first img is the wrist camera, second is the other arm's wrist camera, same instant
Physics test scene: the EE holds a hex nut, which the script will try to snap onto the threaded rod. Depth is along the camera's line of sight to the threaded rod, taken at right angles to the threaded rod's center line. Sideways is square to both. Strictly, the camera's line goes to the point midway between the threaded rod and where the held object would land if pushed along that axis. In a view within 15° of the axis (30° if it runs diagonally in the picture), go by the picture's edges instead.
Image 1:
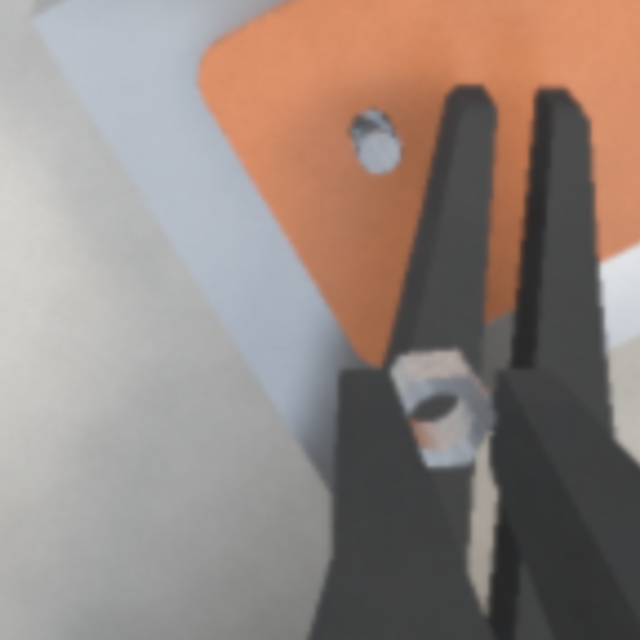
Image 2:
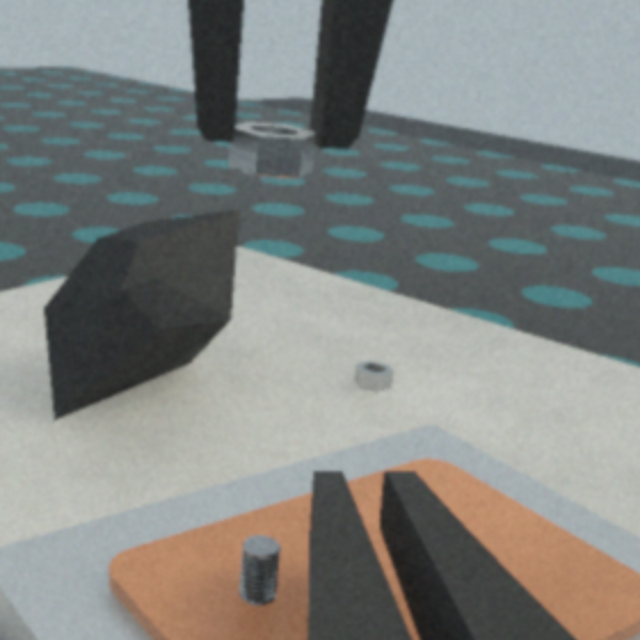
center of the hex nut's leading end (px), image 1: (429, 394)
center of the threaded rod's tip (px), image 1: (380, 153)
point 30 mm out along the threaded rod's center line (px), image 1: (417, 248)
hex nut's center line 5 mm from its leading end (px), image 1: (440, 421)
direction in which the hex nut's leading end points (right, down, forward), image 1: [-0.08, -0.34, 0.94]
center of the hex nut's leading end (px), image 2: (270, 169)
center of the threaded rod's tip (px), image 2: (261, 545)
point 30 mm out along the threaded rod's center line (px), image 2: (276, 363)
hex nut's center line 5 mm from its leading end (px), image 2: (274, 130)
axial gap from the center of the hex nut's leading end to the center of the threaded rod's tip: 58.1 mm
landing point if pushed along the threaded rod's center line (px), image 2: (241, 555)
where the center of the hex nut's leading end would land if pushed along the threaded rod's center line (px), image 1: (353, 173)

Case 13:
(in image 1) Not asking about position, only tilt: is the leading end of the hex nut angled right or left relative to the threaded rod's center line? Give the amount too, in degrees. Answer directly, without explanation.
left, 2°

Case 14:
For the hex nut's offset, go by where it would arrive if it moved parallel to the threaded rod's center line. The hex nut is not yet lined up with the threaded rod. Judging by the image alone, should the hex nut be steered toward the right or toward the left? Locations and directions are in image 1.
Toward the right

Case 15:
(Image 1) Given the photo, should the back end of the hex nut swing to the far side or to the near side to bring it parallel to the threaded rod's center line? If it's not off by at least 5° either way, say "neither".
neither

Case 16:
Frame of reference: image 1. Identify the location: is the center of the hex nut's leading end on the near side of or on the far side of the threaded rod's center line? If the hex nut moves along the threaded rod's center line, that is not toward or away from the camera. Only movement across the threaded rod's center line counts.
far side

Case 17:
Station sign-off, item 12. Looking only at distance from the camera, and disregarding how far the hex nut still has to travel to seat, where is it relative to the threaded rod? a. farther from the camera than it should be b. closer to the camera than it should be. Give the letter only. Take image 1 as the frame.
a
